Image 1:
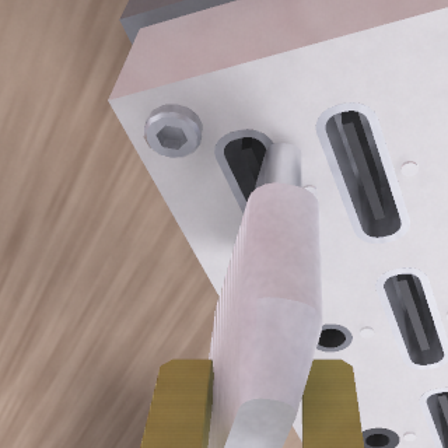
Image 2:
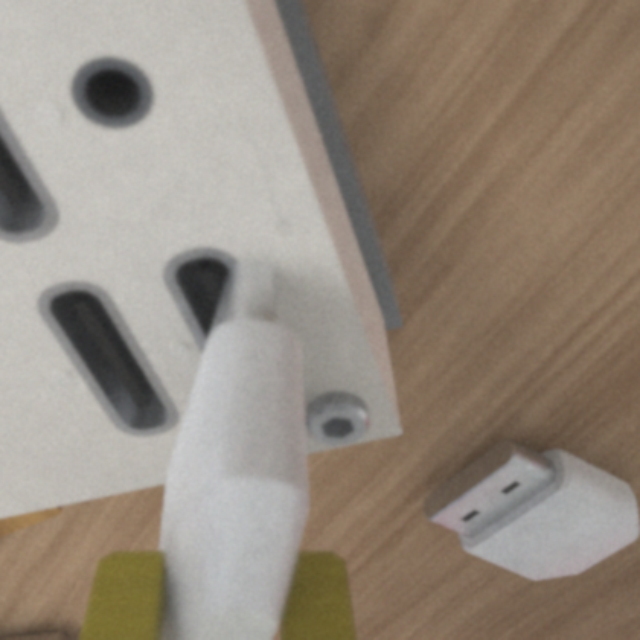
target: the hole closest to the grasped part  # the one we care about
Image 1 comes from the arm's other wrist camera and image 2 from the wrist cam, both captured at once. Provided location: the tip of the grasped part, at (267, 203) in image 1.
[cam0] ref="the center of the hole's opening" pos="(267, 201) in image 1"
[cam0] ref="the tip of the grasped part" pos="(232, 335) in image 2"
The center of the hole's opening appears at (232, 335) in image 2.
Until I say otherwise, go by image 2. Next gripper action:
Roll the grasped part 32° counterclockwise, as seen from its back end. Then slide it straight in.
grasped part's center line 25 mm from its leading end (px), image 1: (255, 401)
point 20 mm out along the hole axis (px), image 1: (258, 348)
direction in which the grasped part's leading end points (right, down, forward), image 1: [0.01, -0.53, 0.85]
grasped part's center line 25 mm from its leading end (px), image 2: (222, 603)
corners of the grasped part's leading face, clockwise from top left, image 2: (233, 254), (280, 263), (230, 405), (189, 398)
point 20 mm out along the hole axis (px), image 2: (225, 535)
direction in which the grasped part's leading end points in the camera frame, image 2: [-0.01, -0.58, 0.81]
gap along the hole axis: 0.0 cm
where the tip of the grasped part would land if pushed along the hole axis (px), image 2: (232, 334)
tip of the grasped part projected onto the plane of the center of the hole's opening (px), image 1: (267, 202)
